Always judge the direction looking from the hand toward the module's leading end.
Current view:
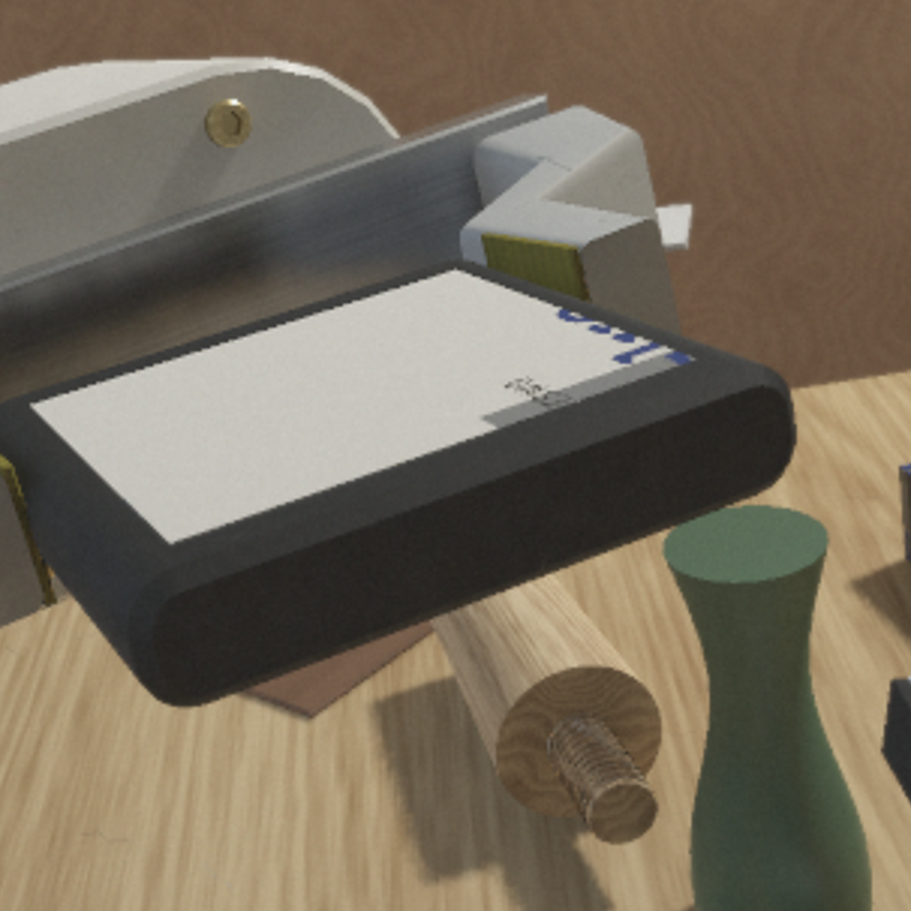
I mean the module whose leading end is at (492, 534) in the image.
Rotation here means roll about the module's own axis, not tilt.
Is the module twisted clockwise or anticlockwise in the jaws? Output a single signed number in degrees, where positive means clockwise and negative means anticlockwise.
-2
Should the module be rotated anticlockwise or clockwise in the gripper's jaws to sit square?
Clockwise
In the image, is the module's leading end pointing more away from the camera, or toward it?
Toward
